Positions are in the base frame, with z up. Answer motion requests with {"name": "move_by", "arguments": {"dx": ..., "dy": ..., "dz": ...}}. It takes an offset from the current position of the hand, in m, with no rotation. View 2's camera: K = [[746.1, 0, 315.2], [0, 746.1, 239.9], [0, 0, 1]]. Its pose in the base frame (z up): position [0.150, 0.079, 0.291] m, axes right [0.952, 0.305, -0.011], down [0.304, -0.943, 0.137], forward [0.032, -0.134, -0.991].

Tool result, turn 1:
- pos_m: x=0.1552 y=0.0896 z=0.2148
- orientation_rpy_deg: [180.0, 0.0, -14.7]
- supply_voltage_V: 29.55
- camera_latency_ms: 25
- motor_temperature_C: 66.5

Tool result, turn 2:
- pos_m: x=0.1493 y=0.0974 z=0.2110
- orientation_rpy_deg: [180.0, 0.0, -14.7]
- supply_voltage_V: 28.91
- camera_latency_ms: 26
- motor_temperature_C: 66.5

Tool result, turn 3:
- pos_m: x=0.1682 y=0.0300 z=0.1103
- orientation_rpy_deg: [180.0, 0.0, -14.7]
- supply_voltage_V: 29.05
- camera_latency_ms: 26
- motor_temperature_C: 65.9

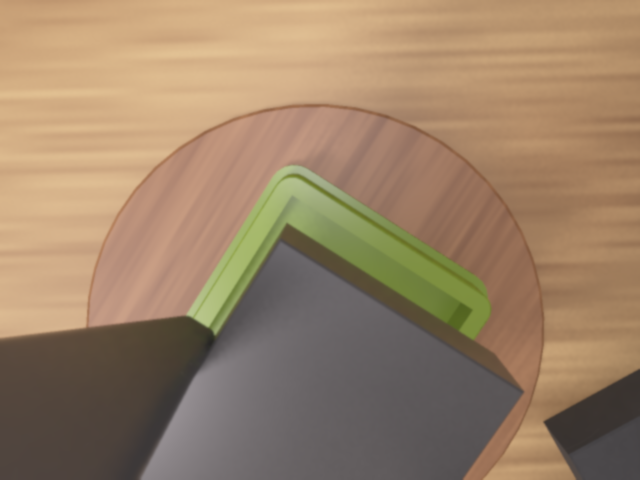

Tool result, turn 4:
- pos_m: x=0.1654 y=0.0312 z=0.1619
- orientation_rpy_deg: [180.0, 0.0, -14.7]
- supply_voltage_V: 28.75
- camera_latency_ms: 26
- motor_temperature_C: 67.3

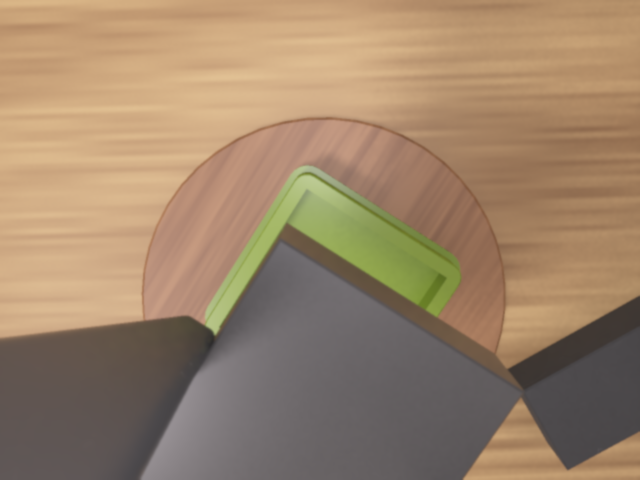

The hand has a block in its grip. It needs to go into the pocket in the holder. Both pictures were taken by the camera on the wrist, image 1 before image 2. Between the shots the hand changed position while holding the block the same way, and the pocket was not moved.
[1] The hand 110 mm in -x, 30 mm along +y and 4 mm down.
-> {"name": "move_by", "arguments": {"dx": -0.1100, "dy": 0.0300, "dz": -0.0040}}

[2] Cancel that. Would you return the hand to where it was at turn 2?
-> {"name": "move_by", "arguments": {"dx": -0.0161, "dy": 0.0662, "dz": 0.0491}}
